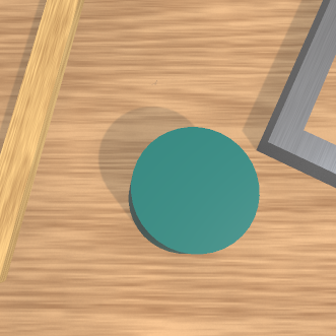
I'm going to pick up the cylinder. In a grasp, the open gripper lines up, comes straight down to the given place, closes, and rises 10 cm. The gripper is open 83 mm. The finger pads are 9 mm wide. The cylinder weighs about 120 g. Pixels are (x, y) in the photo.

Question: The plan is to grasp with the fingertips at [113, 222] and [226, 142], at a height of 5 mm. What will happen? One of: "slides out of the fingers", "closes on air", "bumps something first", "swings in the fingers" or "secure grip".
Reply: secure grip
